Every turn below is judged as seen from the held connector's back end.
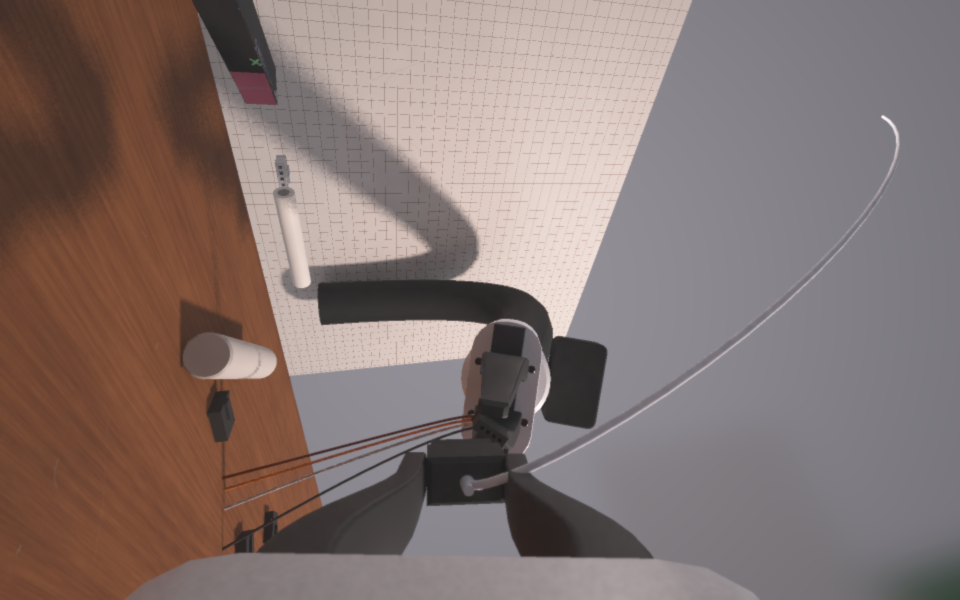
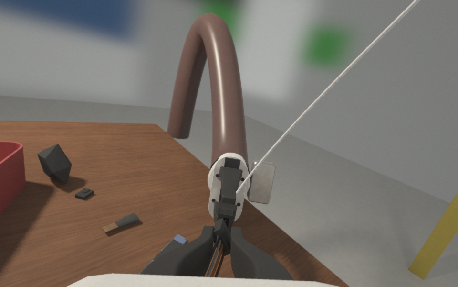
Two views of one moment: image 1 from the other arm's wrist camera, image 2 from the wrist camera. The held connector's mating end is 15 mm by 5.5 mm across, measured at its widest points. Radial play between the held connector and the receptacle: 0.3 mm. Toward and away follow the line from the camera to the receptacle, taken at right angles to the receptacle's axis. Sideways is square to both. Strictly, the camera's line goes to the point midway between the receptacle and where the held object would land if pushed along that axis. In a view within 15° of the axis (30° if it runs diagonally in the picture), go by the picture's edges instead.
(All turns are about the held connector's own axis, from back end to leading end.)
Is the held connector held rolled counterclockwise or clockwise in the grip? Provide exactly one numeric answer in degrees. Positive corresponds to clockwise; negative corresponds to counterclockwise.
-27
